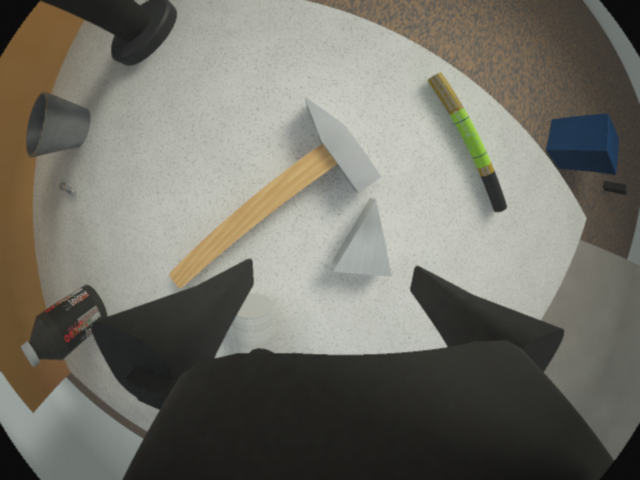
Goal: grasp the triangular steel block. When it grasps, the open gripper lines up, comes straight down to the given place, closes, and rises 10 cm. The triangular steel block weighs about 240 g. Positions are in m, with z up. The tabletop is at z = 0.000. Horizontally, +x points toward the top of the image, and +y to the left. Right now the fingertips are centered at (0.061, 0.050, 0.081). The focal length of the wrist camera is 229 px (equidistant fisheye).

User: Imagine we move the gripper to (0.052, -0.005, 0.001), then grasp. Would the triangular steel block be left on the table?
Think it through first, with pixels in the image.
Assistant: Open fingertips: (343, 245) and (432, 249)
Their height above the table: 0.001 m
Way in: a finger hits the triangular steel block at (342, 259).
Answer: Yes

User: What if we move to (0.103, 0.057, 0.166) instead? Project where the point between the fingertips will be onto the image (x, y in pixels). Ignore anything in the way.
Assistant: (318, 242)

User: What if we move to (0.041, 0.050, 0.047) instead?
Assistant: (331, 283)
